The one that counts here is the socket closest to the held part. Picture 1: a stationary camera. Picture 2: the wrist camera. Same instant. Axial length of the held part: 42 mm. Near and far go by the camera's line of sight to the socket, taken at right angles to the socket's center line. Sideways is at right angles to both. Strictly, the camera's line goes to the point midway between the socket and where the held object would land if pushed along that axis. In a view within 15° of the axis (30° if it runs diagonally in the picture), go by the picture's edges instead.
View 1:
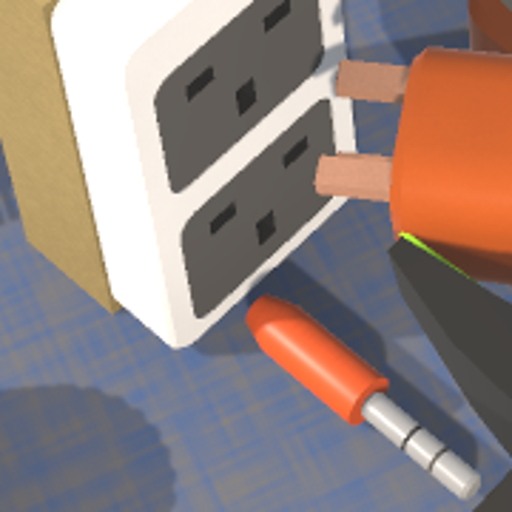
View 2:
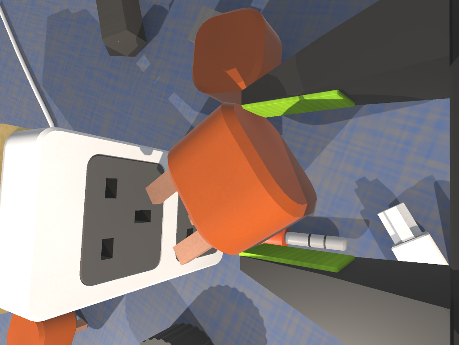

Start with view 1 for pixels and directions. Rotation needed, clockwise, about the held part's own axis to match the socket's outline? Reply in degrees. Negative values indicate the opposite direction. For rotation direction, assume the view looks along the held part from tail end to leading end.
3
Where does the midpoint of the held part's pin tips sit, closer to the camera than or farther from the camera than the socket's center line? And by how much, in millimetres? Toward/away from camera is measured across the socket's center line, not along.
1.6 mm farther
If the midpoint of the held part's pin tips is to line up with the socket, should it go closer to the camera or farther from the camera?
closer
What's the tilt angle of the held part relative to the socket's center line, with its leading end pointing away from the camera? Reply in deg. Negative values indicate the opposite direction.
-13
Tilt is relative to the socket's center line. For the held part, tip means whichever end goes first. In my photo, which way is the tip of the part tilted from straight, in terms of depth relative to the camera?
Toward the camera
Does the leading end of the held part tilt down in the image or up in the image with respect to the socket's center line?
down
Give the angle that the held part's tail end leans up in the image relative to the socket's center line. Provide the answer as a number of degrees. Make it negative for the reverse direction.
31
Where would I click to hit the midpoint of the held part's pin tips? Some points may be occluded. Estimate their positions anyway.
[332, 150]
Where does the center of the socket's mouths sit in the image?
[243, 75]
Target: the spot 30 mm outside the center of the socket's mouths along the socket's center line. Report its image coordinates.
[349, 159]
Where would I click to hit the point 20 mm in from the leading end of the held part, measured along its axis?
[431, 161]
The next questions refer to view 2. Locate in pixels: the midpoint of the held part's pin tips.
[183, 222]
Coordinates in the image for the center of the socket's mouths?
[129, 217]
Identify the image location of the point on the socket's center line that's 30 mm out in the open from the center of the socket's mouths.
[191, 223]
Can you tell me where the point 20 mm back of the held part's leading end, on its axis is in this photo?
[224, 192]
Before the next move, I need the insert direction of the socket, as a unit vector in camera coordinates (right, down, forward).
[-0.87, -0.01, 0.49]
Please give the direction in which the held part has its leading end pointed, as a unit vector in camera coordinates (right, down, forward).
[-0.73, 0.55, 0.40]
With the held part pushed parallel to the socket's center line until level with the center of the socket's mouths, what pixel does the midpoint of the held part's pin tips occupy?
[132, 217]
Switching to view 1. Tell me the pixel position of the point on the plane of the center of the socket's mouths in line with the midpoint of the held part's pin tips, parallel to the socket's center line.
[243, 80]
